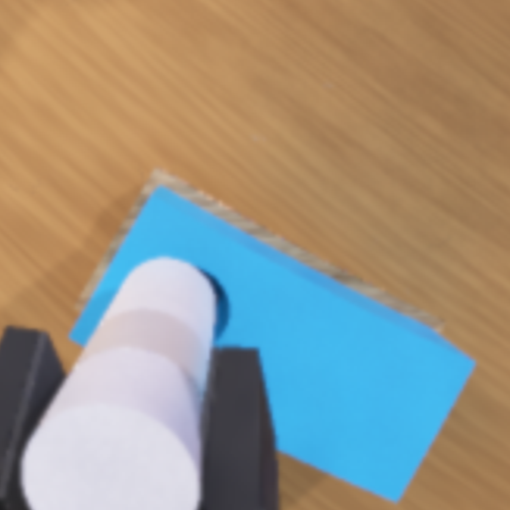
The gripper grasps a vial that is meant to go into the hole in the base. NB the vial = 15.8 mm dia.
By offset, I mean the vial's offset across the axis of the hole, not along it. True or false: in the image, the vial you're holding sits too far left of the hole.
True
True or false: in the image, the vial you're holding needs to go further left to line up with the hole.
False
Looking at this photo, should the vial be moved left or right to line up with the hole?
It should be moved right.
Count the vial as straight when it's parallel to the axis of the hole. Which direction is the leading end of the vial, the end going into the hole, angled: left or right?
right
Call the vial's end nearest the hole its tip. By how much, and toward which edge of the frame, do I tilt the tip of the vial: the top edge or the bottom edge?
3° toward the bottom edge
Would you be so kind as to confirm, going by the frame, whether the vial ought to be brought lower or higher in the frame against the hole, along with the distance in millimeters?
Lower, 2.6 mm
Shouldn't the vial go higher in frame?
No
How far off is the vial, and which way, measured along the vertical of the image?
2.6 mm toward the top
